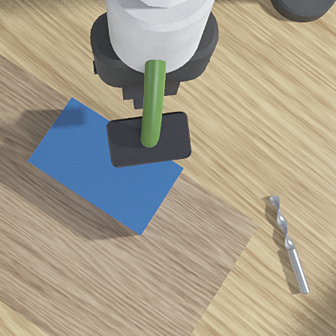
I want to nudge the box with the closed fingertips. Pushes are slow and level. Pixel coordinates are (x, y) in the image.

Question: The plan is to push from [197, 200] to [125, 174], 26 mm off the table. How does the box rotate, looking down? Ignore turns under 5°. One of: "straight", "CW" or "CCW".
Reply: straight
